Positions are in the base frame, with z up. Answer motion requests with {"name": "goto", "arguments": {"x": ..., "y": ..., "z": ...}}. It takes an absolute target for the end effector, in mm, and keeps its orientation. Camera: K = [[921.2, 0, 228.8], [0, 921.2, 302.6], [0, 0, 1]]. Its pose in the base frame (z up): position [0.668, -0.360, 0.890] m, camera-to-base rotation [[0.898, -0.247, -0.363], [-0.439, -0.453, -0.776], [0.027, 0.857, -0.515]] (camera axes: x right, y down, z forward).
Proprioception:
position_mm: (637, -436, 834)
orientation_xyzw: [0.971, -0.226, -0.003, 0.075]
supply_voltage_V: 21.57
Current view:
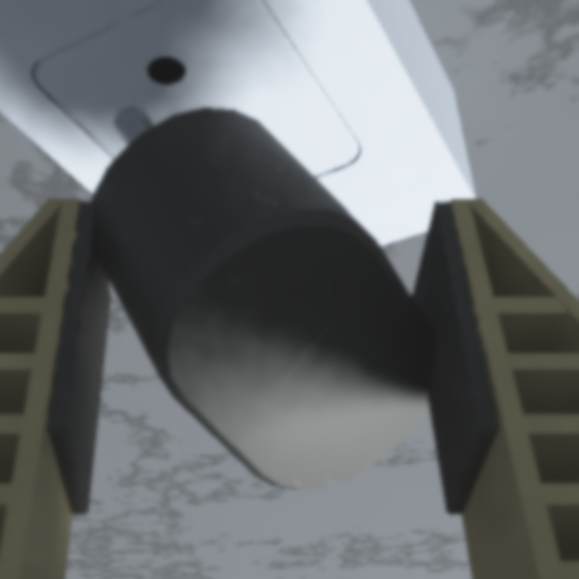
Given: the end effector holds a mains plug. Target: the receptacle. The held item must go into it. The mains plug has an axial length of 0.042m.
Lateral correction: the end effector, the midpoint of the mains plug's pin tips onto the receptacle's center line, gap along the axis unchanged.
{"name": "goto", "arguments": {"x": 643, "y": -435, "z": 834}}
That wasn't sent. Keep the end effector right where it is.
{"name": "goto", "arguments": {"x": 637, "y": -436, "z": 834}}
